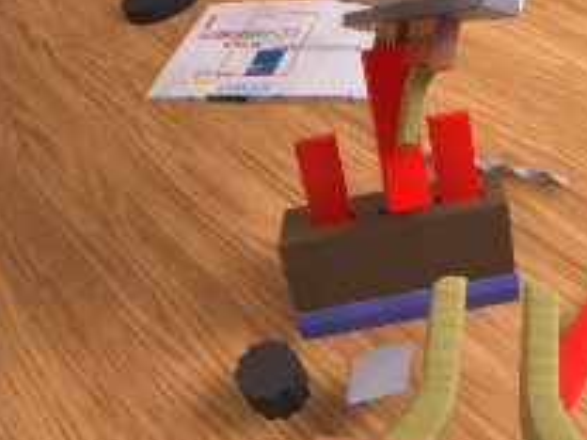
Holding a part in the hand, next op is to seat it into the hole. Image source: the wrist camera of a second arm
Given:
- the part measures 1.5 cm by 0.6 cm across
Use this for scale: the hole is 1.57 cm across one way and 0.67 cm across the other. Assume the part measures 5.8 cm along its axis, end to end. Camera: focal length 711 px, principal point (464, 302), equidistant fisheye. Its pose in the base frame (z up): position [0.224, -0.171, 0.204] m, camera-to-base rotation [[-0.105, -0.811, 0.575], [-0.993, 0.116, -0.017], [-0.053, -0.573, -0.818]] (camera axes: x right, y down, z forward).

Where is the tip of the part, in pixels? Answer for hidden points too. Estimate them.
(409, 207)

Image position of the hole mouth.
(395, 207)

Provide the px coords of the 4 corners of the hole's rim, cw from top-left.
(374, 207), (415, 200), (417, 206), (375, 214)

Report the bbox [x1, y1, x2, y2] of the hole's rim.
[374, 200, 417, 214]

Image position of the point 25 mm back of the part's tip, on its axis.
(398, 140)

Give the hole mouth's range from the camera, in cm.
26.6 cm

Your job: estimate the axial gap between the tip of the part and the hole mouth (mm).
3

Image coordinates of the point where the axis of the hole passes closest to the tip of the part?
(394, 199)

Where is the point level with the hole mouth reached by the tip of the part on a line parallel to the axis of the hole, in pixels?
(410, 216)

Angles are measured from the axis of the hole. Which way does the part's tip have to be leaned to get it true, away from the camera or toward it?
Away

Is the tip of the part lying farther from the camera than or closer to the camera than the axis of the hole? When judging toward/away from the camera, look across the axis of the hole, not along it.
closer

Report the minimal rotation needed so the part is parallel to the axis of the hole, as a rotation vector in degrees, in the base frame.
[0, -8, 0]

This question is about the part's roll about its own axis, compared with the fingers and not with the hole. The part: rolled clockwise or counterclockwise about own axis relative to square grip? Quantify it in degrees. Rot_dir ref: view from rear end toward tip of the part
Unclear from this view: somewhere between 36° clockwise and 5° clockwise. A closer look or another angle would help.

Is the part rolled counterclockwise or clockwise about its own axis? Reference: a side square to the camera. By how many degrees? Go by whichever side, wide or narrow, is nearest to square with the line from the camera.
Hard to tell from this view: probably between 0° and 32° counterclockwise. I'd look again from closer, or from another side.

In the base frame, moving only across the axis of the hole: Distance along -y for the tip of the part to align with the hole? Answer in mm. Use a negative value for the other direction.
-6

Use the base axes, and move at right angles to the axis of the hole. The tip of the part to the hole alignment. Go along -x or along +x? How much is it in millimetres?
Can't tell exactly from this view: probably between 6 mm +x and 18 mm +x. A closer look or another angle would help.

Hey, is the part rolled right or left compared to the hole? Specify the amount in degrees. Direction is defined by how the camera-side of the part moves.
Can't tell exactly from this view: somewhere between 16° left and 16° right. I'd look again from closer, or from another side.

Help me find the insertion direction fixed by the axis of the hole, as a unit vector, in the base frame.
[-0.39, -0.03, -0.92]

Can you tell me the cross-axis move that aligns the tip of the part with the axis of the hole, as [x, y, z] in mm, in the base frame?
[9.4, 5.7, -4.2]
